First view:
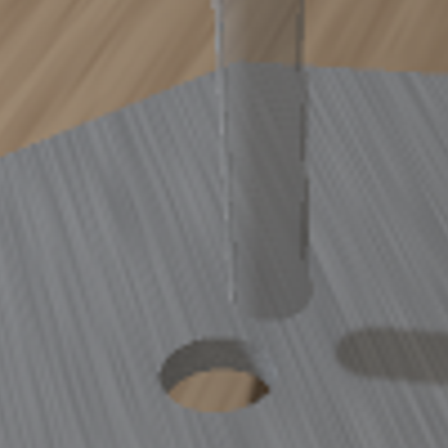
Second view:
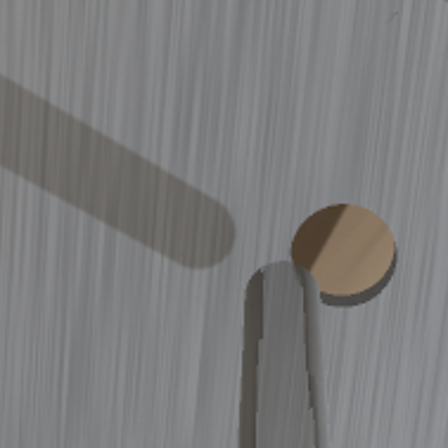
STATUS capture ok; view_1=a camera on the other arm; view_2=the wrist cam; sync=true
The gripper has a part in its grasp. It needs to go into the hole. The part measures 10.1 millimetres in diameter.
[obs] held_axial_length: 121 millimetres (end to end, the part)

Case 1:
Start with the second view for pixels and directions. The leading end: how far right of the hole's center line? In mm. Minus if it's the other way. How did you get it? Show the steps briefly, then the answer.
Leading end at (282, 297), hole at (343, 256)
Gap along the axis ≈ 7.4 mm
Pushed straight in, it lands at (282, 280)
Its miss has a component of 62.3 px left
Scale that way ≈ 7.34 px/mm
Offset = 62.3 / 7.34 = 8.5 mm
Final answer: -8.5
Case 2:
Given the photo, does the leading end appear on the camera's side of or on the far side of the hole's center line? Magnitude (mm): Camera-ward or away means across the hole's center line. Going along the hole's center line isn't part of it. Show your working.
The second view: leading end at (282, 297), hole at (343, 256)
The first view: leading end at (270, 295), hole at (218, 373)
Let g be the gap along the axis, d the offset away from the second view's camera, and s the offset to the right in the second view
s ≈ -8.5 mm
In the second view it looks 4.5 mm out along the axis: 0.29 g + 0.96 d + 0.05 s = 4.5
In the first view it looks 9.3 mm out along the axis: 0.77 g + 0.6 d - 0.22 s = 9.3
Solving: g = 7.4 mm, d = 2.9 mm
Final answer: 2.9 mm to the far side
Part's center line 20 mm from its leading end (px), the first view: (264, 161)
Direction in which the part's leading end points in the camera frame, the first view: [-0.02, 0.75, 0.67]
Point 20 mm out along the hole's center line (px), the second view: (348, 302)
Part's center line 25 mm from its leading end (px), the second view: (283, 361)
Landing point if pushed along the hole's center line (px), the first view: (271, 342)
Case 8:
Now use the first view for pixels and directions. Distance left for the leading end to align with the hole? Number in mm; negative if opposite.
6.8
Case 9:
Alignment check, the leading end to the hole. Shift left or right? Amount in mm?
6.8 mm left
